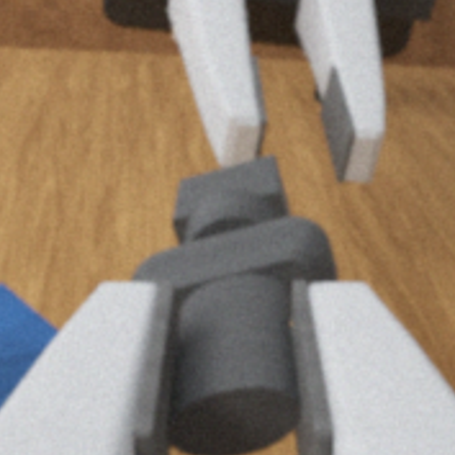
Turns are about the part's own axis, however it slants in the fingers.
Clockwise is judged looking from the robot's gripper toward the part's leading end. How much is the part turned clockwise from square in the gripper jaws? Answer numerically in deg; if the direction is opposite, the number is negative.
-16
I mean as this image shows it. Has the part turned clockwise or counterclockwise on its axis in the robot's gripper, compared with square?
Counterclockwise
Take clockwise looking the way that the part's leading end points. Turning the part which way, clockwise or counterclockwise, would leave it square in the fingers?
Clockwise
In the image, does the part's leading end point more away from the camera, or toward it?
Away
